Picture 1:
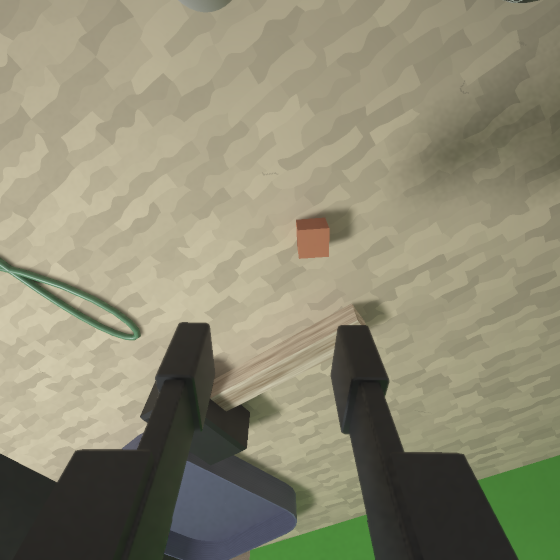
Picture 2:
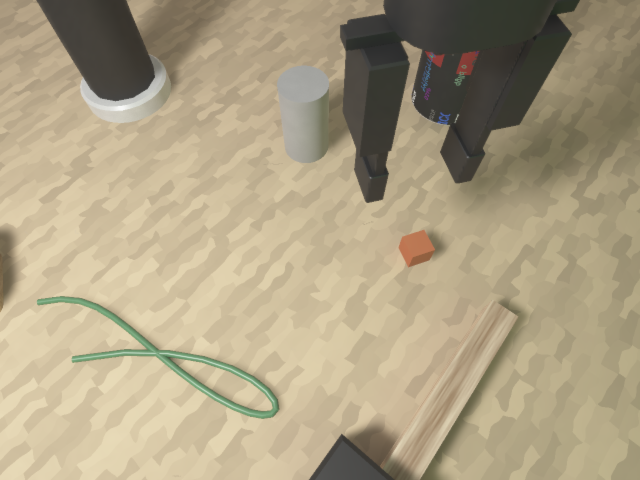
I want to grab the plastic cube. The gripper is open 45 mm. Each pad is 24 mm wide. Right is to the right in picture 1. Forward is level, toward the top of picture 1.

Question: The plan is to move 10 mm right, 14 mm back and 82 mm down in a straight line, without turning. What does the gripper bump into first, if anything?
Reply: Nothing
